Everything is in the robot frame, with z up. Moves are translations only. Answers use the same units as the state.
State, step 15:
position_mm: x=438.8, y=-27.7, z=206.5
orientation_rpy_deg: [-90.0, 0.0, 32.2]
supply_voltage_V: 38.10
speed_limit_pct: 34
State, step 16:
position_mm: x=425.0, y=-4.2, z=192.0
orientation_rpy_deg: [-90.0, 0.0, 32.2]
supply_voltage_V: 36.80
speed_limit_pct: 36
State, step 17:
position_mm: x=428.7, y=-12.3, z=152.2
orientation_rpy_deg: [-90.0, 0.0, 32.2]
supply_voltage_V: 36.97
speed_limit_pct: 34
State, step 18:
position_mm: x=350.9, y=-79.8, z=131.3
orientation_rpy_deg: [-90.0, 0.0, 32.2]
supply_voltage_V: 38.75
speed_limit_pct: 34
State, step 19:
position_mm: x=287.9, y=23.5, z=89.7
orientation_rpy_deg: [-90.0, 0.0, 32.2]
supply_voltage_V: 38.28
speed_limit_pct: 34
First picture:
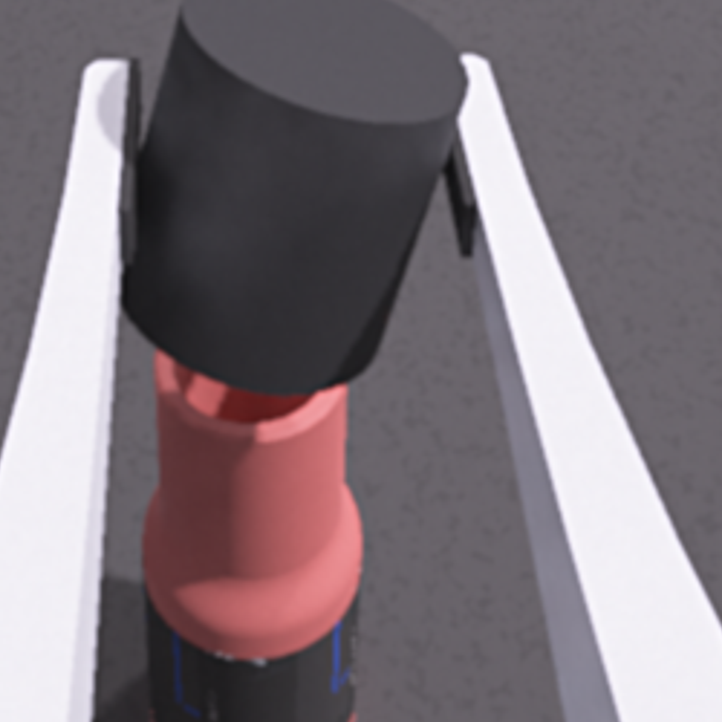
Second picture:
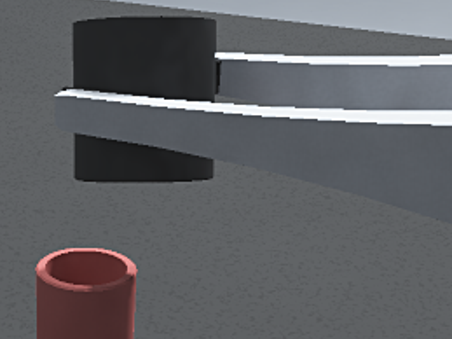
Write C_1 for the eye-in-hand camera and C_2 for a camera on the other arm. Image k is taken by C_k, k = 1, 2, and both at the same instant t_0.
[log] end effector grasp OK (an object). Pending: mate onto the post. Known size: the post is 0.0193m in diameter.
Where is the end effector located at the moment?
x=287.9, y=23.5, z=89.7
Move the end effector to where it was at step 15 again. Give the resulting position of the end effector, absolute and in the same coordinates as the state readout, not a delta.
x=438.8, y=-27.7, z=206.5
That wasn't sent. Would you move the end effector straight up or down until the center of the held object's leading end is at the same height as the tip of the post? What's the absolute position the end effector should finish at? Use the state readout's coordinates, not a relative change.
x=287.9, y=23.5, z=70.3
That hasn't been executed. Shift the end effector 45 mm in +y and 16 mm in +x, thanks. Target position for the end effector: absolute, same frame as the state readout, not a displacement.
x=303.9, y=68.5, z=89.7
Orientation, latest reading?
[-90.0, 0.0, 32.2]
